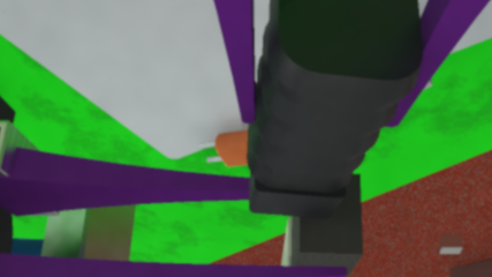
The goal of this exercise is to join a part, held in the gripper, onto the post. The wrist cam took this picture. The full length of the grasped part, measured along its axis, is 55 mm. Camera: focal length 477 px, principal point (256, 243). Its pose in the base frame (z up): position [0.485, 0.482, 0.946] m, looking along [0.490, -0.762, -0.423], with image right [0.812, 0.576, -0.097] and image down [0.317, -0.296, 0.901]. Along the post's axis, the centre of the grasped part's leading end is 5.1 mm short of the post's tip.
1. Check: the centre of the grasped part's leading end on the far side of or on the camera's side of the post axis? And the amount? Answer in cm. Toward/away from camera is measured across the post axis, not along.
far side, 0.82 cm
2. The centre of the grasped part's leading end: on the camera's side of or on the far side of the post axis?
far side
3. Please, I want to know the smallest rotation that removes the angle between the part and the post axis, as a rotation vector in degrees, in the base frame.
[1, 0, 7]
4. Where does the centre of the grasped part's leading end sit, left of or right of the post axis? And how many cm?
left, 1.36 cm
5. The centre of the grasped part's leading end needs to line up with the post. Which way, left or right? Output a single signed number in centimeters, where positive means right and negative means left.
1.36
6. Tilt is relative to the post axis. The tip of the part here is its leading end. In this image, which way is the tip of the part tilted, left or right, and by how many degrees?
Left, 7 degrees
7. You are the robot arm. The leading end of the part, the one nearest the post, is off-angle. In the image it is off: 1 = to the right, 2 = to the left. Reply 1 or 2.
2
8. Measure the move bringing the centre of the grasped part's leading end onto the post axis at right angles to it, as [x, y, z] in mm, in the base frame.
[10.7, 6.1, 10.0]
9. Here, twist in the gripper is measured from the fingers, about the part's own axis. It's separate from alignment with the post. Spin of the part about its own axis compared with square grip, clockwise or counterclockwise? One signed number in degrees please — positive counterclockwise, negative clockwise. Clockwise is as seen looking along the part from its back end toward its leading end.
0
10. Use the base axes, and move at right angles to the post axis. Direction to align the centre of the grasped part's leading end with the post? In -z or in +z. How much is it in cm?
+z, 1.00 cm
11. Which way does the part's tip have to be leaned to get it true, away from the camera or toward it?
Away
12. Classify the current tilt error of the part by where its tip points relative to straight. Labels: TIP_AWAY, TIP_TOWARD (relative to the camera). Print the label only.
TIP_TOWARD
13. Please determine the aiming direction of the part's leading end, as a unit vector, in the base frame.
[0.47, -0.88, -0.10]
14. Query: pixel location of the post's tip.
(330, 212)
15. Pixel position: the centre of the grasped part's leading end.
(290, 167)
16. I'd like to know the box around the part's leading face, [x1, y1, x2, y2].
[248, 117, 330, 219]
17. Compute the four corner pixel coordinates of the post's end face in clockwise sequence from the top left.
(300, 171), (360, 173), (363, 254), (299, 252)
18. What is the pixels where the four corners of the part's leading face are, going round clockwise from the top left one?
(252, 117), (329, 125), (330, 219), (248, 213)
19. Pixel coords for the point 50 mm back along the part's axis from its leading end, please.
(342, 35)
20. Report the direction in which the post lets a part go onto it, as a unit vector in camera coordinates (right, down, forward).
[0.01, 0.31, 0.95]
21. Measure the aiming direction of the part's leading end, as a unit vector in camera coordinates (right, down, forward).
[-0.12, 0.32, 0.94]
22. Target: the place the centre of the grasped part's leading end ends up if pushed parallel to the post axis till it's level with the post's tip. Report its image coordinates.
(289, 175)
